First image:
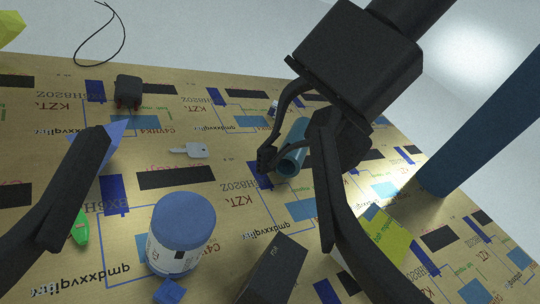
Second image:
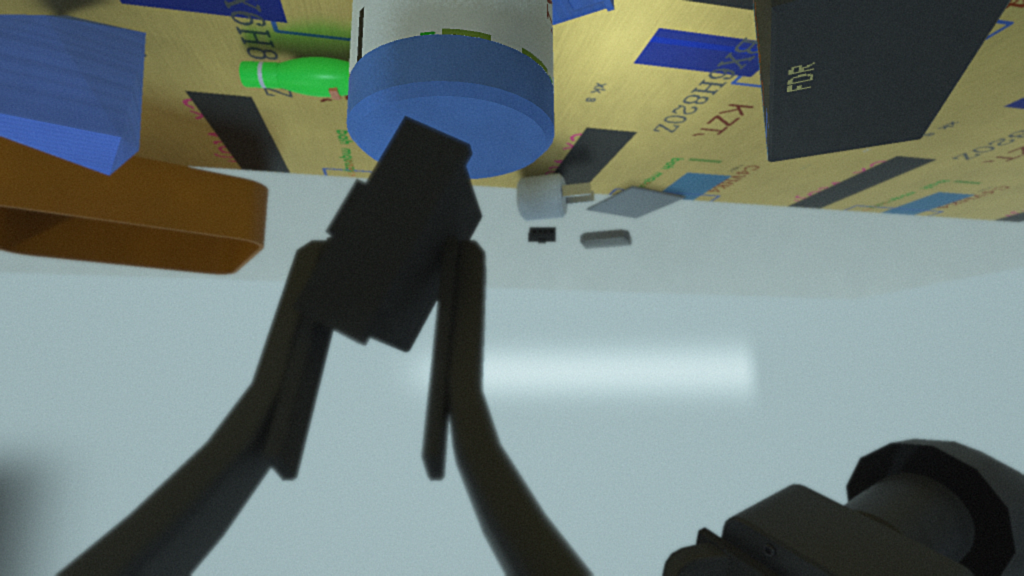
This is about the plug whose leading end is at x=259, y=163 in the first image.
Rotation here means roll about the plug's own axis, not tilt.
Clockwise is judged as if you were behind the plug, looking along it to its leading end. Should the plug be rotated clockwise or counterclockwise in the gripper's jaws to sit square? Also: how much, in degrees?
27.1° counterclockwise

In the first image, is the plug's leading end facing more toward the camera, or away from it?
toward

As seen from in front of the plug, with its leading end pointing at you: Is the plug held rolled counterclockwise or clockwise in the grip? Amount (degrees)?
27.1° counterclockwise

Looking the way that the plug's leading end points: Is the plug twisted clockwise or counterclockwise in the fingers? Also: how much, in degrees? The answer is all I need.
27.1° clockwise
